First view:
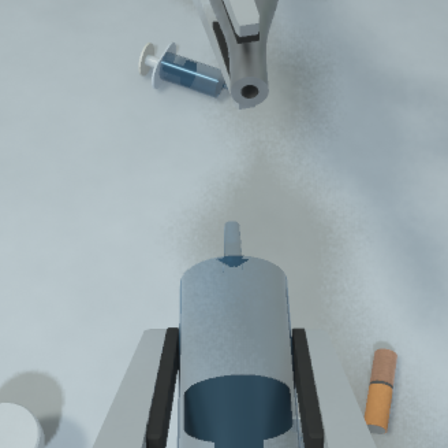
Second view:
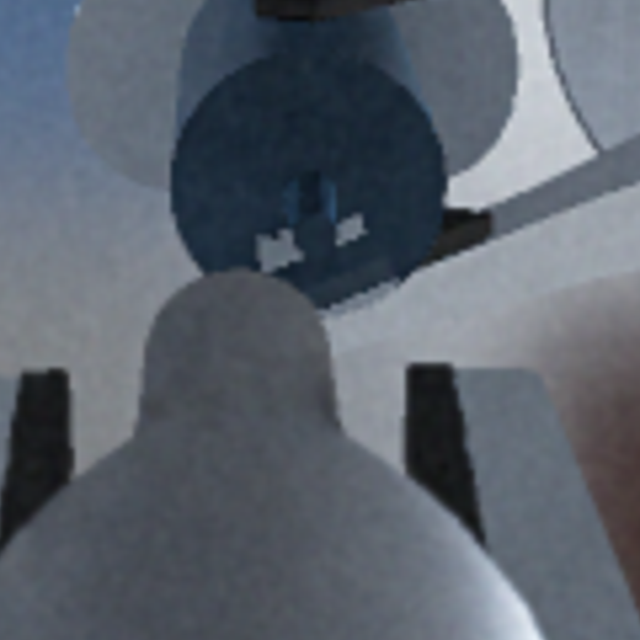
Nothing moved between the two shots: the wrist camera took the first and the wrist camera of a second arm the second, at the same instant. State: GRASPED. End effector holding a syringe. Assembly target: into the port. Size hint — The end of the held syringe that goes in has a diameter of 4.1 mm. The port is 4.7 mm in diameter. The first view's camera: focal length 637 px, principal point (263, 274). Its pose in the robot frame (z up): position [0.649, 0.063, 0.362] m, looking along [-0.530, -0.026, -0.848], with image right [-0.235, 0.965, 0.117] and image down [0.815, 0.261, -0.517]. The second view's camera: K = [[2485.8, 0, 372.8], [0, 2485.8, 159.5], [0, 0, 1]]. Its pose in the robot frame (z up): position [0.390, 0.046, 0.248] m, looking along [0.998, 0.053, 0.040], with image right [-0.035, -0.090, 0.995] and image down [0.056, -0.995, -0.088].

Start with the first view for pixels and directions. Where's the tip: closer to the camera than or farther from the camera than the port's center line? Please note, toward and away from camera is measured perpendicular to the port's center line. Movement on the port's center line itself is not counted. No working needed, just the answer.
closer
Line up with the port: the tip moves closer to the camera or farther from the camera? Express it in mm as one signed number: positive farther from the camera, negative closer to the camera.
6
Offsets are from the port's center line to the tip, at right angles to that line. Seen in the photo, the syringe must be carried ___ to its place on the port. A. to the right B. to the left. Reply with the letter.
A
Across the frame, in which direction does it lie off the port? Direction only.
left
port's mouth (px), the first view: (249, 91)
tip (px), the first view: (231, 225)
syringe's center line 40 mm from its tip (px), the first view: (237, 405)
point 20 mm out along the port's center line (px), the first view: (253, 149)
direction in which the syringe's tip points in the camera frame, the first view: [-0.05, -0.85, 0.52]
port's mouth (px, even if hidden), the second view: (238, 359)
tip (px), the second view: (315, 236)
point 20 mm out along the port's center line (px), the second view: (236, 258)
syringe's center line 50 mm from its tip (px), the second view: (296, 93)
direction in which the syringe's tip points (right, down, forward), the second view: [0.06, 0.23, -0.97]
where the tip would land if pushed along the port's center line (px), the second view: (344, 461)
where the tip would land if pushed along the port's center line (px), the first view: (227, 74)
